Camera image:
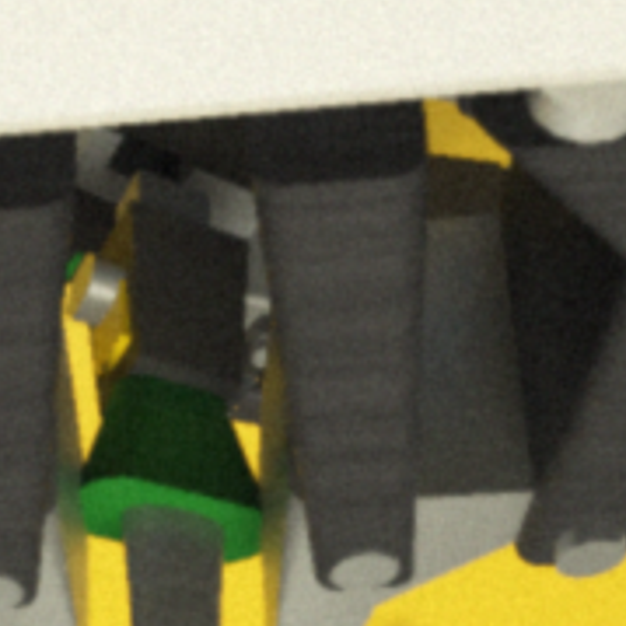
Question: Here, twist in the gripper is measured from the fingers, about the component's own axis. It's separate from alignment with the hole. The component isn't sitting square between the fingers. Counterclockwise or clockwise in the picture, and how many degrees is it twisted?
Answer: Clockwise, 28.1°
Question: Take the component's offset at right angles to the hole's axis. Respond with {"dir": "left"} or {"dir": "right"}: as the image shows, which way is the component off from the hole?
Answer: {"dir": "right"}
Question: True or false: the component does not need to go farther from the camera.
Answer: False
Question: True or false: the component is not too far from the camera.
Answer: True
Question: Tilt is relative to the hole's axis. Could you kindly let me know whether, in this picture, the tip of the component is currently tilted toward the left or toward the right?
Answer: The tip is tilted toward the left.
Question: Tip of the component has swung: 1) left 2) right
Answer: 1
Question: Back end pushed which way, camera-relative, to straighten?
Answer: Away from the camera.
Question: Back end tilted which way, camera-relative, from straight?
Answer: Toward the camera.
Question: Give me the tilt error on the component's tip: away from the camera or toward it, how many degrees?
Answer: Away from the camera, 5.5°
